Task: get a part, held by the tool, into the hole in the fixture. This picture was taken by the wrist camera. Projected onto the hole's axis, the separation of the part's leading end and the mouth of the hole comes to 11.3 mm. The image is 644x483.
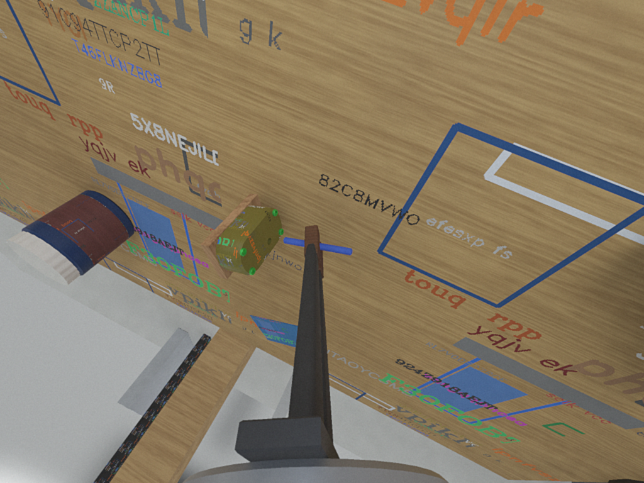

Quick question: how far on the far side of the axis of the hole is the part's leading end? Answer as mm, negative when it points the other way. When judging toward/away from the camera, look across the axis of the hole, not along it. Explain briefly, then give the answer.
Leading end at (284, 240), hole at (269, 241)
Gap along the axis ≈ 11.3 mm
Pushed straight in, it lands at (269, 237)
Its miss has a component of 0.8 px towards the camera
Scale that way ≈ 0.84 px/mm
Offset = 0.8 / 0.84 = 1.0 mm
Answer: -1.0
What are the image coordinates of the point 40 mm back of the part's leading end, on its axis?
(344, 250)
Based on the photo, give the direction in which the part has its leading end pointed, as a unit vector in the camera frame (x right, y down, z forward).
[-0.91, -0.15, 0.39]
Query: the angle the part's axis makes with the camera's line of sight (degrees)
60°
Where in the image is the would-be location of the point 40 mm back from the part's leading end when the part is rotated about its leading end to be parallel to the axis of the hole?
(344, 250)
